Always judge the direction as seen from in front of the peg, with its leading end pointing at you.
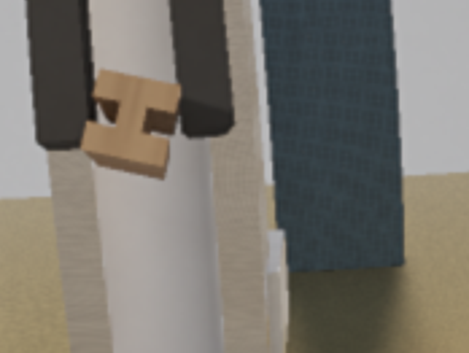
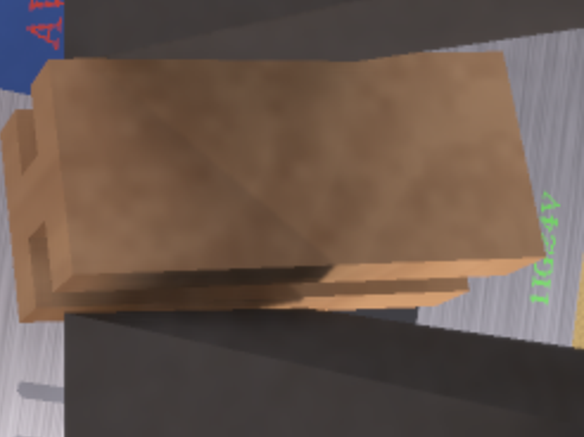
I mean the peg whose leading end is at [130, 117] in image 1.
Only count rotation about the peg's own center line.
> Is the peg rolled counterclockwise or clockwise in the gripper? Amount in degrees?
17 degrees clockwise
